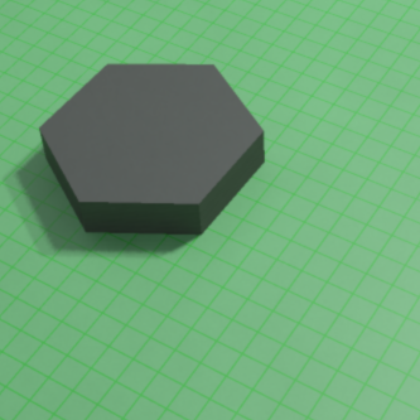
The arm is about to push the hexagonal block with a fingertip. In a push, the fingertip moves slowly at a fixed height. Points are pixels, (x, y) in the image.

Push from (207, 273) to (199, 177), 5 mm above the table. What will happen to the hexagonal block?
It slides, and turns counterclockwise by about 15° (seen from above).
